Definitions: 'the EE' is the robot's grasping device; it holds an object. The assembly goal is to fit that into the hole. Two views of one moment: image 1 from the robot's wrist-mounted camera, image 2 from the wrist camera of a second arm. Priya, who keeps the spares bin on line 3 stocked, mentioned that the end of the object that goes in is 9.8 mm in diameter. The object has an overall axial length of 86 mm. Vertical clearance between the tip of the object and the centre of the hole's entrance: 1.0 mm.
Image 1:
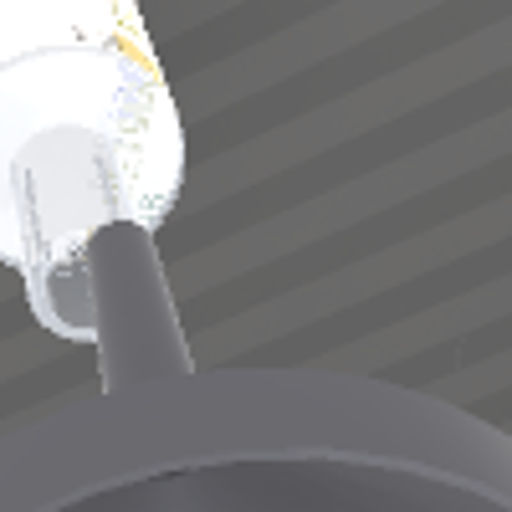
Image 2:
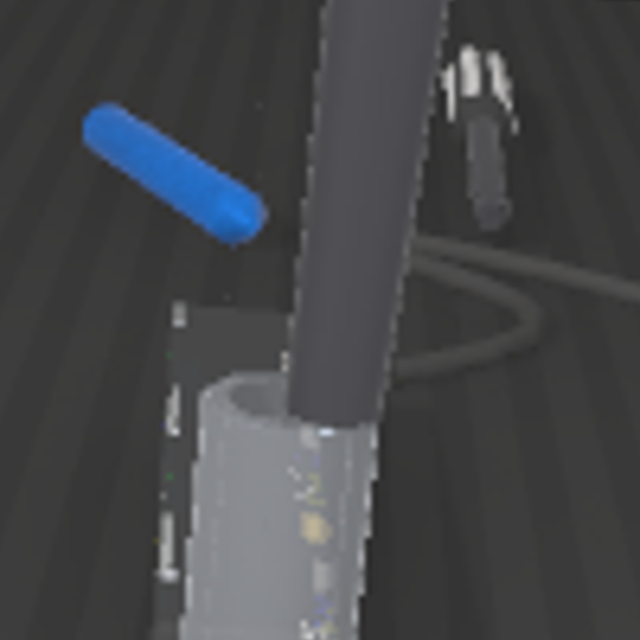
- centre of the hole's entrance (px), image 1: [91, 287]
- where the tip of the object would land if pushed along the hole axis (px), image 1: [118, 247]
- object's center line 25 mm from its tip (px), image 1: [144, 362]
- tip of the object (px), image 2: [332, 411]

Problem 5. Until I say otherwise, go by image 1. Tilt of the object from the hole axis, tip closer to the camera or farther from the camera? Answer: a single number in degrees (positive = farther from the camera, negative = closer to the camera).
+2

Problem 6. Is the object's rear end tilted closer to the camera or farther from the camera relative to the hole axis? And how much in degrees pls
2 deg closer
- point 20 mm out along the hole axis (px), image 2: [313, 167]
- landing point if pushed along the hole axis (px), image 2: [331, 423]

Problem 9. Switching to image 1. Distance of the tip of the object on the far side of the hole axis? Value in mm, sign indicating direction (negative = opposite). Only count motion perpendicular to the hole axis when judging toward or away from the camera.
-4.3
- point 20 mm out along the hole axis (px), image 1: [112, 379]

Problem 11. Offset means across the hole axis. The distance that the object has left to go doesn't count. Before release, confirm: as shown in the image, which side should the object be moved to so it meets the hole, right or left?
Left
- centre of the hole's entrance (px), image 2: [291, 400]
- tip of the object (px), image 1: [119, 251]
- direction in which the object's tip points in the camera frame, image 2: [-0.12, 0.92, 0.37]

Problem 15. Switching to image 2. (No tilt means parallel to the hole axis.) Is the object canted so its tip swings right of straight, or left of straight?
Left

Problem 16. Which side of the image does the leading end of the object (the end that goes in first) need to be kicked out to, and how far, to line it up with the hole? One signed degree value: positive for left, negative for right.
-2°
